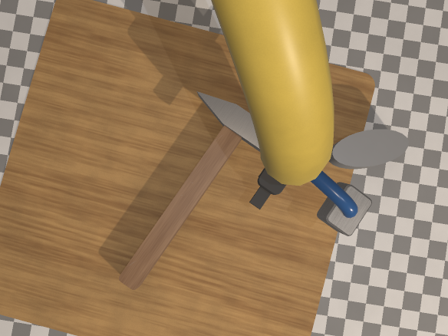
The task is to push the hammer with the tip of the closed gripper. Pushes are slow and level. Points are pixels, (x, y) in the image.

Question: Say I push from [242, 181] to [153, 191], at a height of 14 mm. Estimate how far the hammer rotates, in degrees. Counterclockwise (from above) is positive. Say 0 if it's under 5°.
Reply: -26
